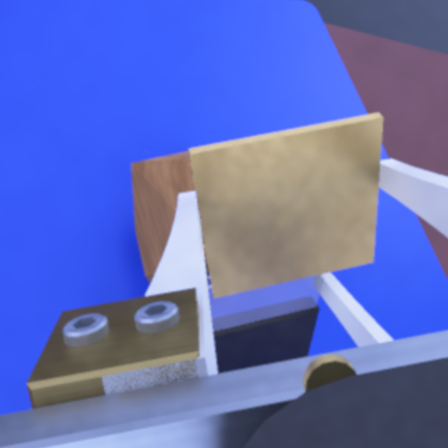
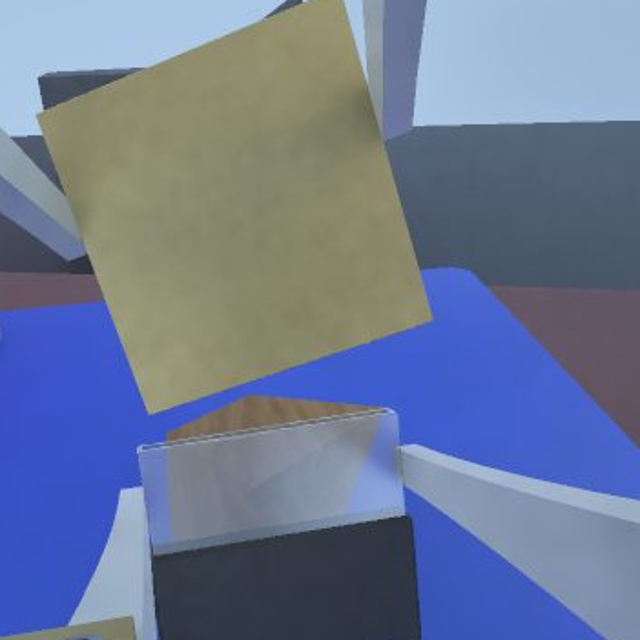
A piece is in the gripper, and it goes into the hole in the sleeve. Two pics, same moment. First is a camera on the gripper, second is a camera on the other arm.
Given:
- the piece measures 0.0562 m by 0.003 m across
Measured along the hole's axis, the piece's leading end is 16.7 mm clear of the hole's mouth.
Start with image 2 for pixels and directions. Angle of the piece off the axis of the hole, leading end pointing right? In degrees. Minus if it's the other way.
12

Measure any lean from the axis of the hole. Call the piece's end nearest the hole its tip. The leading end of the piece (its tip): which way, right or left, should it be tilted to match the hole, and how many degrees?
Left, 12°

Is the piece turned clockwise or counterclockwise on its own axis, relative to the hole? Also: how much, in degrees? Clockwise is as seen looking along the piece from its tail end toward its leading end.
10° clockwise

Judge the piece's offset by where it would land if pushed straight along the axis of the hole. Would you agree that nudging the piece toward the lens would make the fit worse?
Yes

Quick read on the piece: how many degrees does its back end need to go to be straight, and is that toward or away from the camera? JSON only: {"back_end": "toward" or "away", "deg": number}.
{"back_end": "away", "deg": 2}

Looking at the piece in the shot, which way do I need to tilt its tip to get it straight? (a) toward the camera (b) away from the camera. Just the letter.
a

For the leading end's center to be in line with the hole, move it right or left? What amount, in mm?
5 mm left

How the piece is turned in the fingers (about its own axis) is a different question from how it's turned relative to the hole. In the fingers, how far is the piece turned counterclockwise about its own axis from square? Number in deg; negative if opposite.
3
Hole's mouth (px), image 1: [257, 271]
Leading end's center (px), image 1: [294, 277]
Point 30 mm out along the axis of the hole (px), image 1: [268, 208]
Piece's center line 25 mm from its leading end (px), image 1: [291, 222]
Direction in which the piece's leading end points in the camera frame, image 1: [0.09, 0.83, 0.55]
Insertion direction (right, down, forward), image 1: [-0.11, 0.86, 0.49]
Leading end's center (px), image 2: [286, 368]
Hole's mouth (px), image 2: [266, 429]
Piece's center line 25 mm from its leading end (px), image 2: [244, 242]
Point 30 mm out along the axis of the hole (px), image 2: [251, 296]
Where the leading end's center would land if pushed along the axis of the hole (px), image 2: [295, 452]
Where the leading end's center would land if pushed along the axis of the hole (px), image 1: [286, 312]
